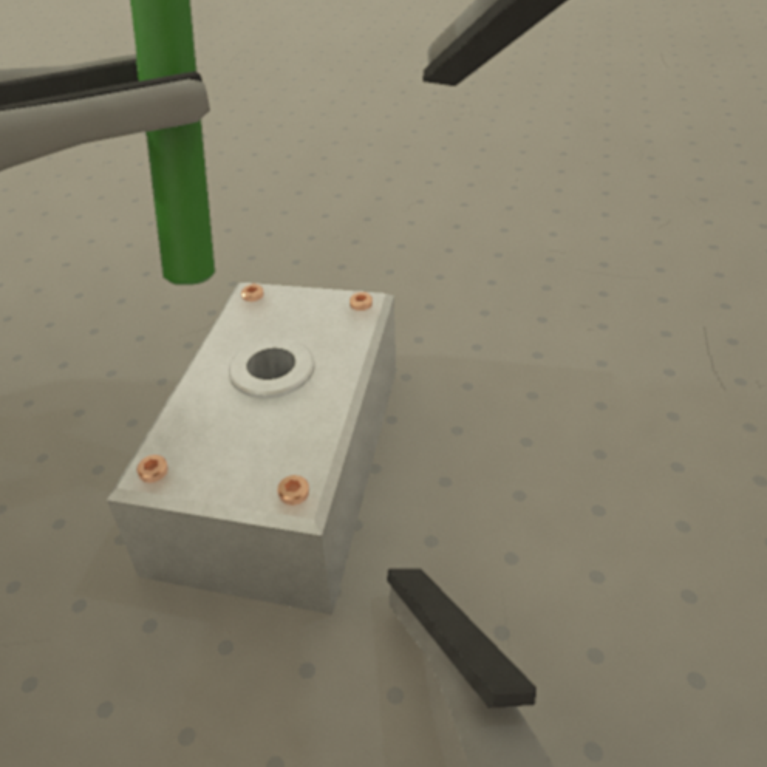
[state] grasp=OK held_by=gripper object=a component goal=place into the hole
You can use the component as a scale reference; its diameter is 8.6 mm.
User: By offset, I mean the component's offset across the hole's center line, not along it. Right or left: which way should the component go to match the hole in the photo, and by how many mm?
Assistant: Right, 11 mm
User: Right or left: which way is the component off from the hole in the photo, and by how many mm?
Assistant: Left, 11 mm
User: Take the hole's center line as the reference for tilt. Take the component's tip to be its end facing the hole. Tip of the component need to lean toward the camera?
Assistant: No
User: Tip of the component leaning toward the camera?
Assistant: Yes
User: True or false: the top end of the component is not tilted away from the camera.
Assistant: False
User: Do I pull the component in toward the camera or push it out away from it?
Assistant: Pull it in toward the camera, 3 mm.
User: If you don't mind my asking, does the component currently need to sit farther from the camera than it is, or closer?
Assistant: closer
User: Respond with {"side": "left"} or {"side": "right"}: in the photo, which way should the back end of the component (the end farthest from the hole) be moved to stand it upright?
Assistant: {"side": "left"}
